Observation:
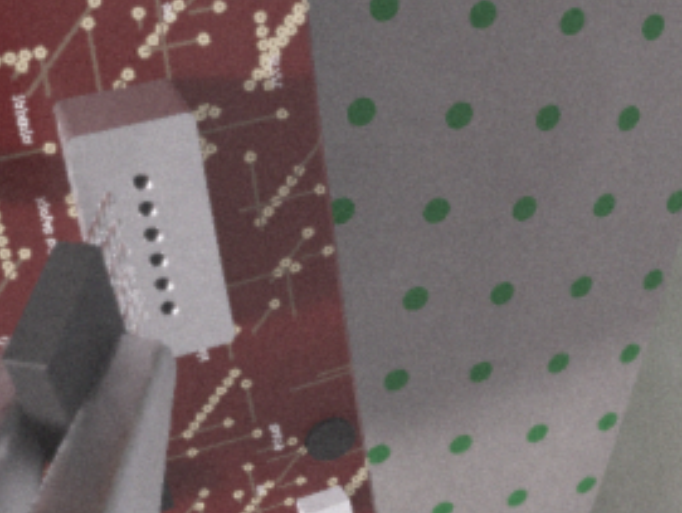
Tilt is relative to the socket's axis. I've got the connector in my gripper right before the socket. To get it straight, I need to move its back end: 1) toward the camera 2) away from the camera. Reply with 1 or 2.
1
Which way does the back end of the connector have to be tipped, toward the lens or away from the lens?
Toward the lens
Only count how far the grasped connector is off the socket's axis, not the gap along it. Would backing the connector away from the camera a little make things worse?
No
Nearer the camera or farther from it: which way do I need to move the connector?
Farther from it.
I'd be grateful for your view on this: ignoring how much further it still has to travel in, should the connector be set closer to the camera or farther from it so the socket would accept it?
farther
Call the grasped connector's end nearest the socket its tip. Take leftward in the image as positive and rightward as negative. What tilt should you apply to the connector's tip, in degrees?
32°
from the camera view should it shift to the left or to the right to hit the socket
to the right
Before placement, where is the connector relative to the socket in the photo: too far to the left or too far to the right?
It's too far to the left.
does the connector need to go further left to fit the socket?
no
